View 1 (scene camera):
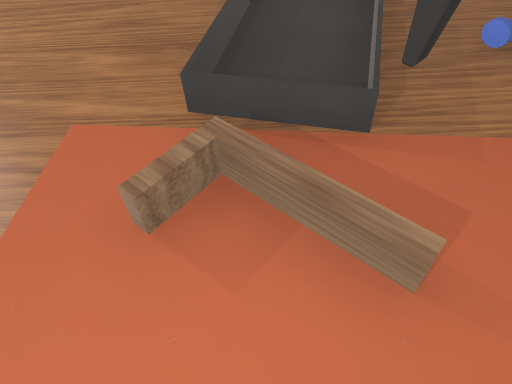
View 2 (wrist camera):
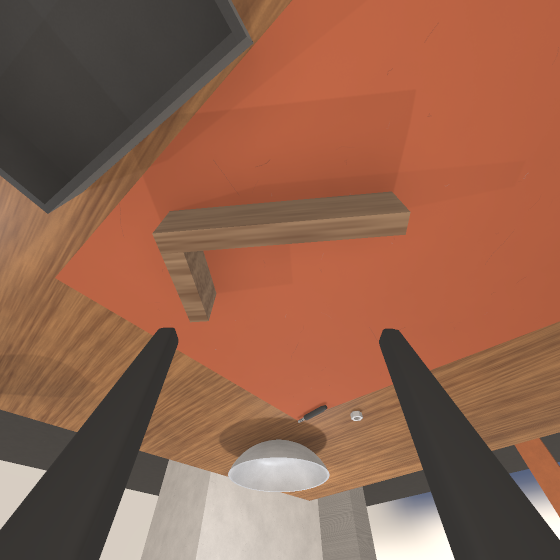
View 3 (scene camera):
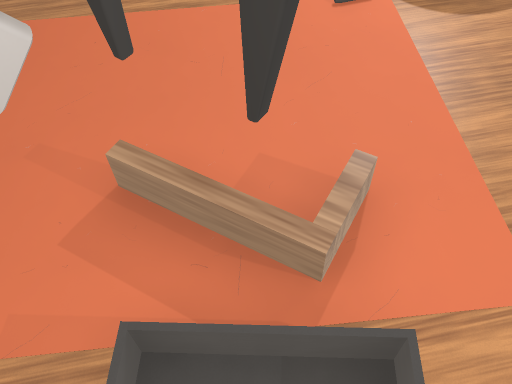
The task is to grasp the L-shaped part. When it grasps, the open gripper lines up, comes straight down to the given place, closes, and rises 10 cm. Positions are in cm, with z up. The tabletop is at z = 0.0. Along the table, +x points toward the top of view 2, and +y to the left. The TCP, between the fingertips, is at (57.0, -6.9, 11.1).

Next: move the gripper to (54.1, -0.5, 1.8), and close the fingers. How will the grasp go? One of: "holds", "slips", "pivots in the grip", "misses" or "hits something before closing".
holds

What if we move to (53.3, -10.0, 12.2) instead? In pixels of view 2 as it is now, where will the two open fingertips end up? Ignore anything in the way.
(271, 420) and (448, 420)

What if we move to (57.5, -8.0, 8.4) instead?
(220, 275) and (391, 276)

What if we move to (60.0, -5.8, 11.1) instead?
(109, 260) and (364, 262)

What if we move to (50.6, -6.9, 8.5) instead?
(217, 375) and (341, 376)

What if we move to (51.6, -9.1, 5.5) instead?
(259, 322) and (370, 322)

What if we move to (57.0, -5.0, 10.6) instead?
(128, 323) and (324, 325)

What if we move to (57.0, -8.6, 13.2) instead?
(214, 394) and (463, 395)

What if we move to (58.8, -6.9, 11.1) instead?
(162, 294) and (394, 295)
